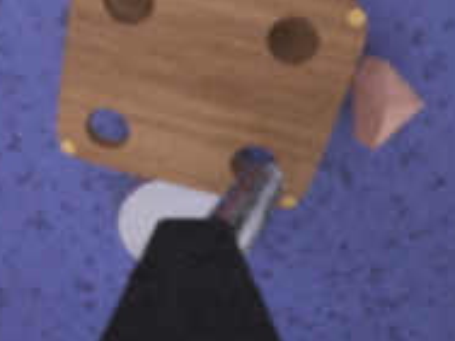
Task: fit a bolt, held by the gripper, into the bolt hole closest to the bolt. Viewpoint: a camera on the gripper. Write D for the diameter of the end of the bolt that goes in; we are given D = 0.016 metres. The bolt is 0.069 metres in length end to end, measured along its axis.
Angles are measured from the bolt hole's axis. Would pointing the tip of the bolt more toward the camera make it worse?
No
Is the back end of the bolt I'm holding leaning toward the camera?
Yes.
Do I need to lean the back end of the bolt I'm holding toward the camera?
No.
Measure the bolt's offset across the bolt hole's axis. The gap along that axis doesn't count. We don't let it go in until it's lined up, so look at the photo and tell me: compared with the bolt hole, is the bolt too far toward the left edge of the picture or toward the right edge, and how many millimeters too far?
Toward the right edge, 3.8 mm
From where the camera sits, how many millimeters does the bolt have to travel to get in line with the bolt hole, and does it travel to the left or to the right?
3.8 mm, to the left
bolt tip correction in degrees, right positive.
-17
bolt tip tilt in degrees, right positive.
17
